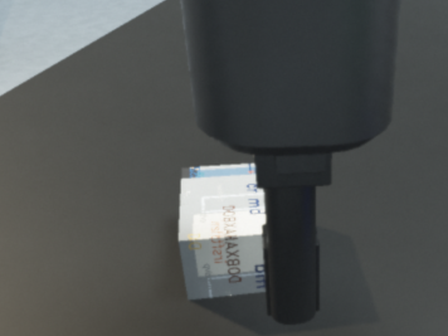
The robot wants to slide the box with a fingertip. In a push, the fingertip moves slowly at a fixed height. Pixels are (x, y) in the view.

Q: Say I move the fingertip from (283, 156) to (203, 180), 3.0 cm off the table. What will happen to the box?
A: It slides, and turns counterclockwise by about 15° (seen from above).

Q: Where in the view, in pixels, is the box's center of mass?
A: (237, 226)

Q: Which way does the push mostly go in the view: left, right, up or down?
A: left
